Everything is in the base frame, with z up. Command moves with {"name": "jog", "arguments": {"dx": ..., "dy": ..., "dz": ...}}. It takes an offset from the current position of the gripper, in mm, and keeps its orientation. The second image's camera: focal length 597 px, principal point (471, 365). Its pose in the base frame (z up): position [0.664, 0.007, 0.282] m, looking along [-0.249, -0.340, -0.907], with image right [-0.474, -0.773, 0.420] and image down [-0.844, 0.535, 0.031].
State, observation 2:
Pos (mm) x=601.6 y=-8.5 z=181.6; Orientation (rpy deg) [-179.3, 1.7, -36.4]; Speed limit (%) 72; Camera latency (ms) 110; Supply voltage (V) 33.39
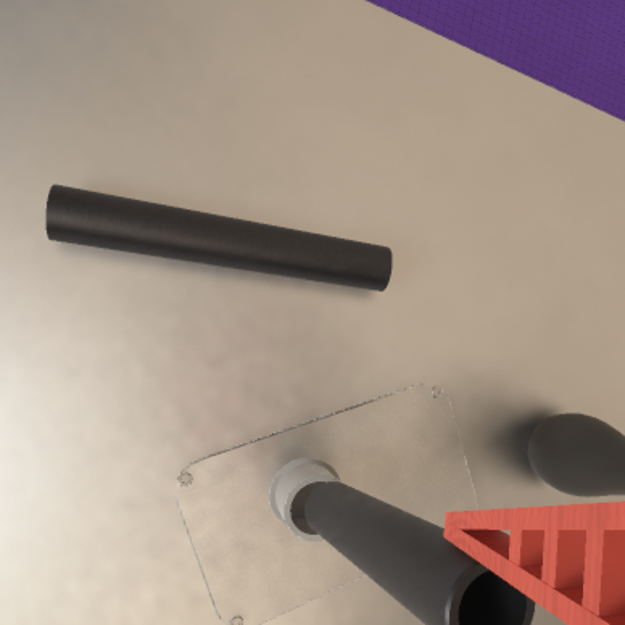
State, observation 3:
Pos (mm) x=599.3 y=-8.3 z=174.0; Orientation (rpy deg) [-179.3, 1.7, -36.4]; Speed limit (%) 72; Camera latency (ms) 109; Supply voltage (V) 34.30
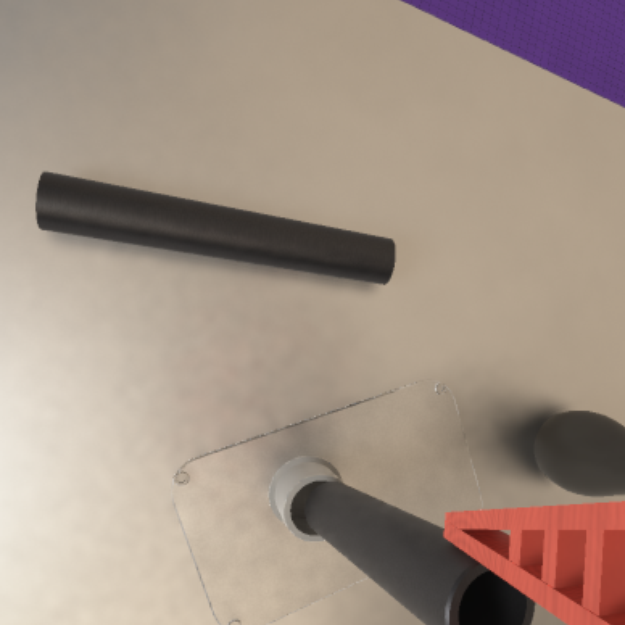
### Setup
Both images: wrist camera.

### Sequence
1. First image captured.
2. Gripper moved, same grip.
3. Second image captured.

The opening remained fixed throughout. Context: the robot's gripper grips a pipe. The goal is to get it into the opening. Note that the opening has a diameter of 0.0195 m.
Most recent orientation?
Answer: [-179.3, 1.7, -36.4]
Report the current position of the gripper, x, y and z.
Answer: x=599.3 y=-8.3 z=174.0
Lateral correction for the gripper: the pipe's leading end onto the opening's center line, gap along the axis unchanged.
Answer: {"name": "jog", "arguments": {"dx": 1.2, "dy": 3.3, "dz": 0.0}}
